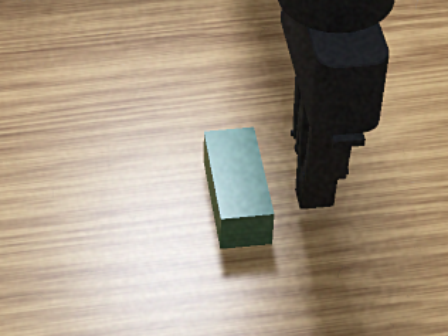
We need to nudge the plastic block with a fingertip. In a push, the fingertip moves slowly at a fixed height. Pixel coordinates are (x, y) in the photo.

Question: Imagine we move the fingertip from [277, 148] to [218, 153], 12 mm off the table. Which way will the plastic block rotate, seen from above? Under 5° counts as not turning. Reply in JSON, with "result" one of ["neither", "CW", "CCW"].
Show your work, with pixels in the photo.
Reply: In the photo, it goes mostly left.
The center of mass is at [237, 186].
The push's line passes above the center of mass.
Pushing left, above the center of mass, turns it counterclockwise.
Answer: {"result": "CCW"}
